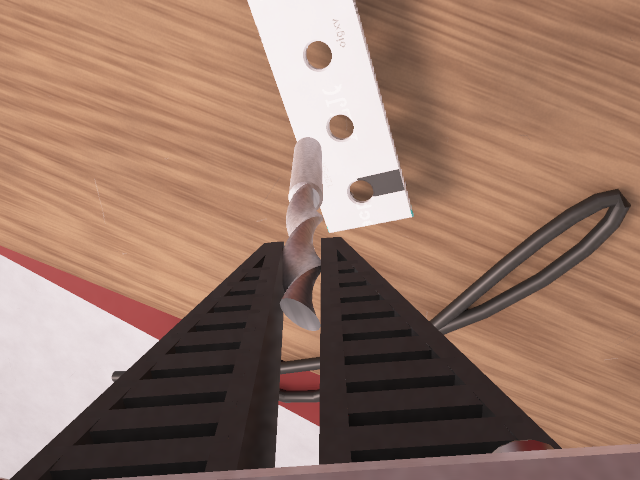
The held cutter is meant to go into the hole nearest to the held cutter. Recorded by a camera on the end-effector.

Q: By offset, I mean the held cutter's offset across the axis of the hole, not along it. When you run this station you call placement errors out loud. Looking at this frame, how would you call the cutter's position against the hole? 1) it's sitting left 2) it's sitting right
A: 1
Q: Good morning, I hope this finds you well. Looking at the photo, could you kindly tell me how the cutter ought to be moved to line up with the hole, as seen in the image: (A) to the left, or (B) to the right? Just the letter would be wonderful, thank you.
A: B
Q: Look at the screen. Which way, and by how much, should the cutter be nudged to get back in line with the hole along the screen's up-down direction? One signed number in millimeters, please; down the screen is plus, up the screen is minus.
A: +3.2 mm
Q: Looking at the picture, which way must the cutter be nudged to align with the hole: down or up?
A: Down
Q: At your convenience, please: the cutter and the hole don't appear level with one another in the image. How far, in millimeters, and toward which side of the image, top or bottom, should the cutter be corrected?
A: Toward the bottom, 3.2 mm
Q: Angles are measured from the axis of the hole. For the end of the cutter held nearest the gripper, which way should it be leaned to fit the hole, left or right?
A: left
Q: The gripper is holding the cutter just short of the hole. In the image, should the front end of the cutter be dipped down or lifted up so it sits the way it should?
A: up
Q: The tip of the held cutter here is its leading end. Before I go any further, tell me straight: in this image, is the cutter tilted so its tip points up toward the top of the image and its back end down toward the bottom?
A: No
